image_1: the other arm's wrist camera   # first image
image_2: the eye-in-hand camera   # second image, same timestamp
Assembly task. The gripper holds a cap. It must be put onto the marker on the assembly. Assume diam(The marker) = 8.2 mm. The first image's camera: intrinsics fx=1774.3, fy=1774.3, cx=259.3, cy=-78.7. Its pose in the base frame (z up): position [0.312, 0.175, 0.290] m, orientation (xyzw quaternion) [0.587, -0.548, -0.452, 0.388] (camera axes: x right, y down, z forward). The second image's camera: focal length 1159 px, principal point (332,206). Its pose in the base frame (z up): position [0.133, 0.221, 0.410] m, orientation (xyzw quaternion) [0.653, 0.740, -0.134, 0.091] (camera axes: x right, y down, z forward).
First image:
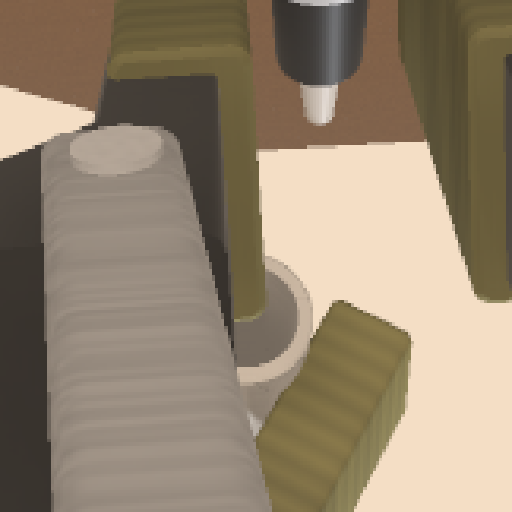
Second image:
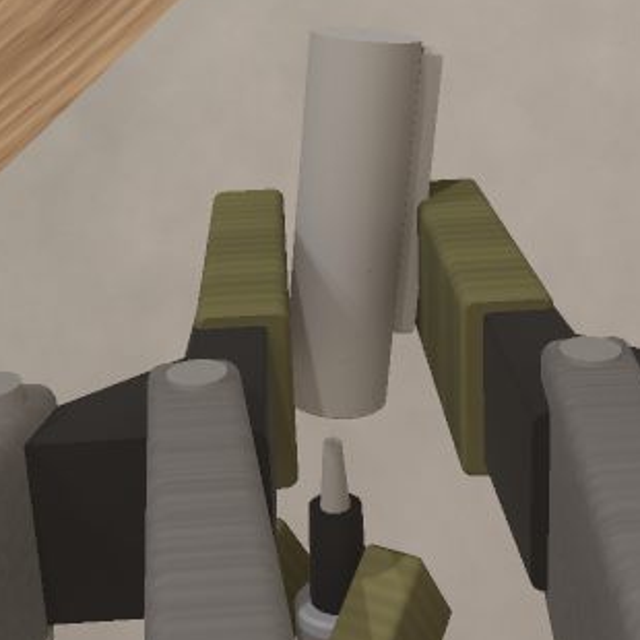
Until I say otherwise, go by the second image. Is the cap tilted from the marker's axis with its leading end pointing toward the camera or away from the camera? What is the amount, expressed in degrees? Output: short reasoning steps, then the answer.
If it were straight, the cap would be seen about 64° from end-on
It's seen about 66° from end-on
Its tail end leans 66 - 64 = 2° away from the camera, so its leading end points toward the camera
=> 2 degrees toward

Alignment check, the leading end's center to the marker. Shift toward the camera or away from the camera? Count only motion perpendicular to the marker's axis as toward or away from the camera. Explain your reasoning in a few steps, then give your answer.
The second image: leading end at (334,397), marker at (332,441)
The first image: leading end at (245,314), marker at (319,112)
Let g be the gap along the axis, d the offset away from the second image's camera, and s the offset to the right in the second image
s ≈ 0.5 mm
In the second image it looks 5.1 mm out along the axis: 0.88 g + 0.47 d = 5.1
In the first image it looks 18.0 mm out along the axis: 0.53 g - 0.77 d - 0.36 s = 18.0
Solving: g = 13.5 mm, d = -14.3 mm
=> away

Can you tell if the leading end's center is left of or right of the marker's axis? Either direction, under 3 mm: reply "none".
none

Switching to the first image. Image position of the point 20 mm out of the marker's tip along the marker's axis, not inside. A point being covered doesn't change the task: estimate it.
(318,223)

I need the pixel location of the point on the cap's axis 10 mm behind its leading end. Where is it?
(238,354)

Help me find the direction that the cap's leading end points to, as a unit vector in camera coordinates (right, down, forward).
[0.07, -0.55, -0.83]

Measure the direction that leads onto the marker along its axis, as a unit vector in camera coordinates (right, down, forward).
[-0.02, -0.62, -0.78]

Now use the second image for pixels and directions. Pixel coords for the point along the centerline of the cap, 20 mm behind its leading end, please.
(348,236)

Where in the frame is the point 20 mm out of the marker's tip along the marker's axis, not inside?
(326,302)

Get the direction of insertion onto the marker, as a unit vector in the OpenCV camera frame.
[0.04, 0.96, 0.29]

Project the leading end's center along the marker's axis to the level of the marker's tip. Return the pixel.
(338,497)

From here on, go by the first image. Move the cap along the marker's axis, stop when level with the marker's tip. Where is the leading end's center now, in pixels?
(240,242)

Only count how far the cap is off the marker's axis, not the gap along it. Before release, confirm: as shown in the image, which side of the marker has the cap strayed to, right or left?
Left

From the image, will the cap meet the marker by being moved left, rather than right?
No

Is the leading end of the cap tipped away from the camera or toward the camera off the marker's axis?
toward
